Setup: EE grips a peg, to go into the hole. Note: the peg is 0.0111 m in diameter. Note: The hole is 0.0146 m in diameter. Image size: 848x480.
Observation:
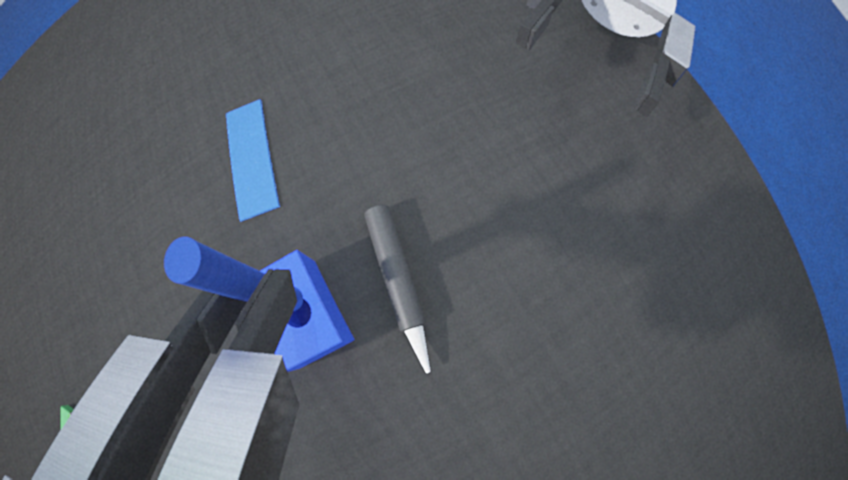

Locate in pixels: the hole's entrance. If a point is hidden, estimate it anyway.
(297, 312)
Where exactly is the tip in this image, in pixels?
(291, 298)
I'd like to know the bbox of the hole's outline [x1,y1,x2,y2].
[282, 297, 311, 327]
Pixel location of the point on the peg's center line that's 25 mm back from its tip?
(270, 291)
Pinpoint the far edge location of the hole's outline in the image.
(283, 309)
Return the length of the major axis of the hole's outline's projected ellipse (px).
31 px
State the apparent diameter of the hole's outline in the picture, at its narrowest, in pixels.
29 px
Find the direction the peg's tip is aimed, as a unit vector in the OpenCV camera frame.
[-0.02, 0.25, 0.97]
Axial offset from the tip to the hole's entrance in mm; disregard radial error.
10.6 mm
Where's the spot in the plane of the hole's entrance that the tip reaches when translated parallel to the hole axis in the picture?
(299, 300)
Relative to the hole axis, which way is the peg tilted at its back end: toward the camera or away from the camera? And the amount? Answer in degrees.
Toward, 0.7°
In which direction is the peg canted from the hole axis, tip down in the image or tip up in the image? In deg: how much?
Down, 1.2°
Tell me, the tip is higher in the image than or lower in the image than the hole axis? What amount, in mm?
Higher, 5.6 mm
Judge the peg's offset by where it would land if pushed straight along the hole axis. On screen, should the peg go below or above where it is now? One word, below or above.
below
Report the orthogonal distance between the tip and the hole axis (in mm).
5.6 mm
